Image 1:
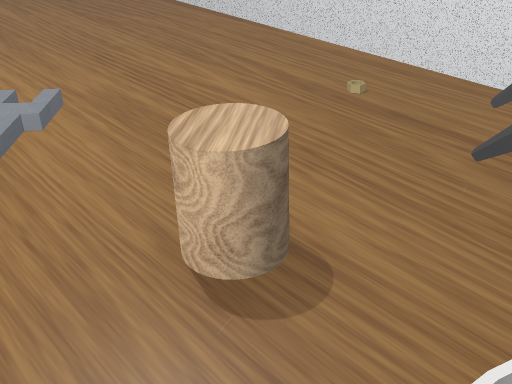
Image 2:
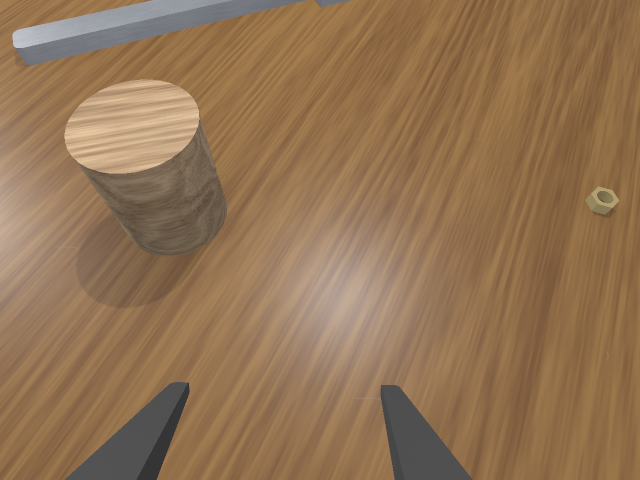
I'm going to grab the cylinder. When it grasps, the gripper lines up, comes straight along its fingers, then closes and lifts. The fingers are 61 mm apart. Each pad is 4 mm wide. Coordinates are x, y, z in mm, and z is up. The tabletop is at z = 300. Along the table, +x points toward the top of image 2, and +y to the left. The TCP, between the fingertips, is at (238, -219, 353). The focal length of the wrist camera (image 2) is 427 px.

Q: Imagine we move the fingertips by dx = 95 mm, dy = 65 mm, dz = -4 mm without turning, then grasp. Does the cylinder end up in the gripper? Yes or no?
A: Yes

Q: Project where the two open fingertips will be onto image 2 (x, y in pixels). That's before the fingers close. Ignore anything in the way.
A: (76, 164) and (215, 166)

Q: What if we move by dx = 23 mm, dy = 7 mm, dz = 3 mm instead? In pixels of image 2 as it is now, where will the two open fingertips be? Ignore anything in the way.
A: (178, 315) and (357, 317)

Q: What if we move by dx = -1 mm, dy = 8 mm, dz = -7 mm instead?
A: (169, 395) and (354, 397)

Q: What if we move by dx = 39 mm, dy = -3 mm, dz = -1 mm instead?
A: (213, 278) and (379, 281)

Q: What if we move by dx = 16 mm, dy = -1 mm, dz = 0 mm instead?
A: (199, 337) and (379, 340)

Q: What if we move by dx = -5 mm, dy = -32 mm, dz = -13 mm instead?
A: (290, 409) and (469, 412)

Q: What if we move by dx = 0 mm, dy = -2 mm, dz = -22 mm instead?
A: (209, 400) and (376, 402)

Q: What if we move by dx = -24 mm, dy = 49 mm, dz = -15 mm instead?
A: (37, 474) and (228, 476)
